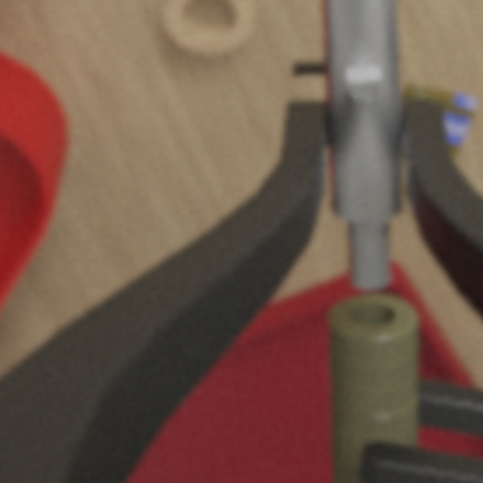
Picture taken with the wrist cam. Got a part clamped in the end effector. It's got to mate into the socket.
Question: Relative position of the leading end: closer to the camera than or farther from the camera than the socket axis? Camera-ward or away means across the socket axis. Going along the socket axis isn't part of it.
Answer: Closer
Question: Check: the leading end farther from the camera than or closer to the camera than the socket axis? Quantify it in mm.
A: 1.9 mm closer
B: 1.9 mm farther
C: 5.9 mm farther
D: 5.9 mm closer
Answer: D
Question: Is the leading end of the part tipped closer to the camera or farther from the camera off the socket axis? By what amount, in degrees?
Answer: Closer, 0.4°
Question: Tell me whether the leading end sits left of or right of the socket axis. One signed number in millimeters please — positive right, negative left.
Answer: -0.3
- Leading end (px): [370, 280]
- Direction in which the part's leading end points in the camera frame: [0.04, 0.94, 0.33]
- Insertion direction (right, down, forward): [0.01, 0.94, 0.34]
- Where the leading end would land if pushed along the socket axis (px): [370, 339]
